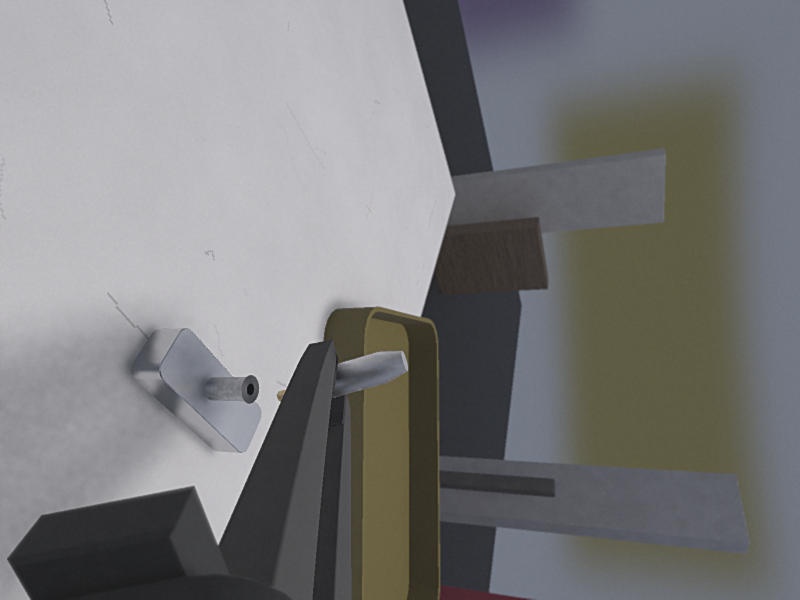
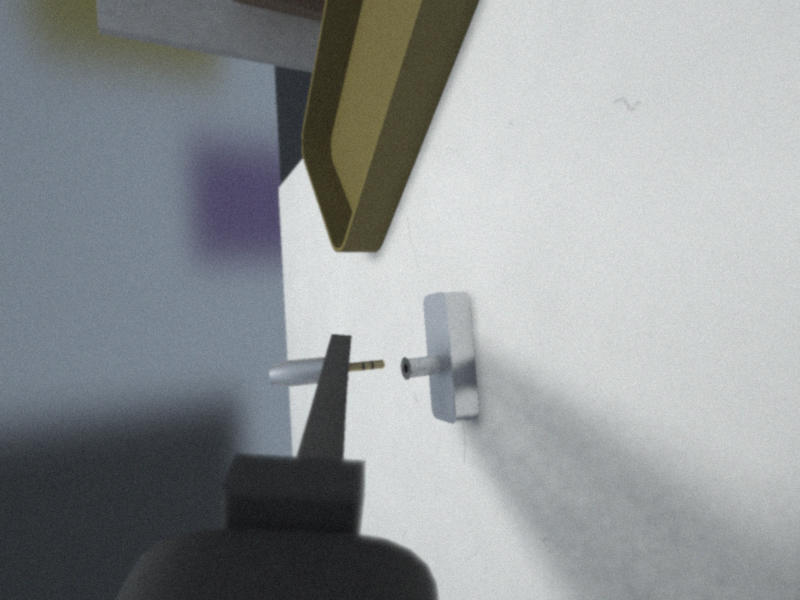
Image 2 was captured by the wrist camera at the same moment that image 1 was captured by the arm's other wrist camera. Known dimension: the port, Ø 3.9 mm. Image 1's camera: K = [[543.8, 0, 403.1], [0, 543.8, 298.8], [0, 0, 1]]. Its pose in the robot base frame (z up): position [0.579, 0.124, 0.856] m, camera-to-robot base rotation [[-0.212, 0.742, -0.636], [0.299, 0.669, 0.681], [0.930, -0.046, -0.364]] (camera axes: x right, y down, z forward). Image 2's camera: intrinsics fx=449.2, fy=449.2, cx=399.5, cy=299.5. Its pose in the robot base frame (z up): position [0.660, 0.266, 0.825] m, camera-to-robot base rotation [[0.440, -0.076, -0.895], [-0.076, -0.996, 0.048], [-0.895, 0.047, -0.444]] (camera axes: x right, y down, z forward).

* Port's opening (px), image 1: x=250, y=389
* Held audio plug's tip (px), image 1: x=278, y=397
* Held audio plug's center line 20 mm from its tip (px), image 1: x=336, y=380
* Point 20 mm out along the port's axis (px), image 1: x=304, y=390
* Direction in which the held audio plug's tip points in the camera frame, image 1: [-0.95, 0.29, 0.15]
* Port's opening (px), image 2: x=405, y=368
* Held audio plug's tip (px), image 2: x=384, y=363
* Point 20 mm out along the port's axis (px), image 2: x=358, y=374
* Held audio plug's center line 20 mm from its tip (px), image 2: x=331, y=369
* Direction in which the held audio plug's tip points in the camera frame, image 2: [0.99, -0.08, 0.14]
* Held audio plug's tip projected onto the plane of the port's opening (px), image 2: x=406, y=361
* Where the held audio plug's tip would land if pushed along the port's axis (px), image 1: x=253, y=396
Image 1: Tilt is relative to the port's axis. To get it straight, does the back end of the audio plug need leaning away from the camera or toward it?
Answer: Toward the camera
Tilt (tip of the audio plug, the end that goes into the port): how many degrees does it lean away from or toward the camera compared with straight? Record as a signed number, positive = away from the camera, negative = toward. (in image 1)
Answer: -10°
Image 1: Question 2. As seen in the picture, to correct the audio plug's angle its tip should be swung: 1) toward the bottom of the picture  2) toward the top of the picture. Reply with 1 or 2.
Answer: 2
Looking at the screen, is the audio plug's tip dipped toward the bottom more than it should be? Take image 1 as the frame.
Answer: Yes
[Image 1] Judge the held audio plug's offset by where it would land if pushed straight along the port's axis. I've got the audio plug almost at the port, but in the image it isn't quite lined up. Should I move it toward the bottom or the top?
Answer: top
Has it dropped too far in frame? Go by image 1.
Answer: Yes
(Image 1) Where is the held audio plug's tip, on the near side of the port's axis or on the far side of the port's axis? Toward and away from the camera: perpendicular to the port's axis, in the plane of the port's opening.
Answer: Far side
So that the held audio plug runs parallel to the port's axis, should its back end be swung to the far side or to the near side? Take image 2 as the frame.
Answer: Near side
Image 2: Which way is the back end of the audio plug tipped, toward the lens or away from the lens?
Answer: Away from the lens
